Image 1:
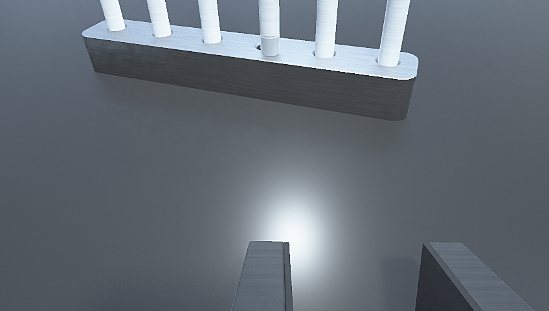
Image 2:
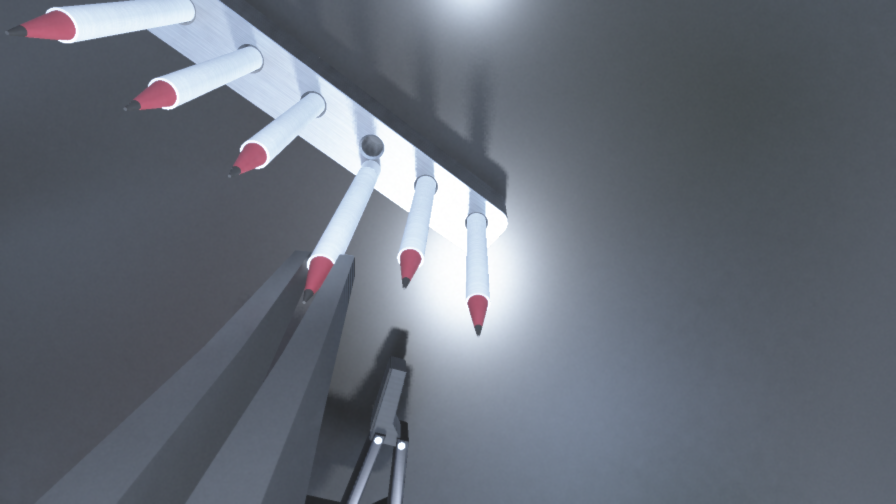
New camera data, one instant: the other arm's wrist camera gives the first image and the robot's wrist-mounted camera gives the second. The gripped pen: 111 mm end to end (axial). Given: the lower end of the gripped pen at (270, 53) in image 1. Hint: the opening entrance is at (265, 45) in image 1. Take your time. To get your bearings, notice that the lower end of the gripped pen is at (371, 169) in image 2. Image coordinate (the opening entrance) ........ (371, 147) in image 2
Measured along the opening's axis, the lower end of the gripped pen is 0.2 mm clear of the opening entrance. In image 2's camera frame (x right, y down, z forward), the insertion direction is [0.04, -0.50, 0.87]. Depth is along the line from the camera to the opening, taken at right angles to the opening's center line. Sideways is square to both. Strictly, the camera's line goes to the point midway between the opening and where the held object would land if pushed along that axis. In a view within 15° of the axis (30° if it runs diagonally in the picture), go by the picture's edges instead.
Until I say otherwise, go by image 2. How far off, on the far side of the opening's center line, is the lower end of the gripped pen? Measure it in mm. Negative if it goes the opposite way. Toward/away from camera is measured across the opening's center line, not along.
9.9

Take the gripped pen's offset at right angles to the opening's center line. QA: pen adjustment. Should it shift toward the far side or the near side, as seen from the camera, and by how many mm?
Near side, 9.9 mm
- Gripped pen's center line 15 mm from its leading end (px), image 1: (269, 25)
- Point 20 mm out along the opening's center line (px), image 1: (264, 7)
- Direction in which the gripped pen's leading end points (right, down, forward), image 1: [0.02, 0.78, 0.63]
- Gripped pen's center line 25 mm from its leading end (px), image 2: (361, 188)
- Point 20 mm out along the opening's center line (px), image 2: (363, 161)
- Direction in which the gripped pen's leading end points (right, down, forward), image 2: [0.04, -0.50, 0.87]
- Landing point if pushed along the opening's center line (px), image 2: (371, 168)
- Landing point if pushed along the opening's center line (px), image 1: (270, 54)

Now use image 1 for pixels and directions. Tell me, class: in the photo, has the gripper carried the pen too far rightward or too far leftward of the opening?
It has carried it too far rightward.

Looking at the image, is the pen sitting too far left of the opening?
No
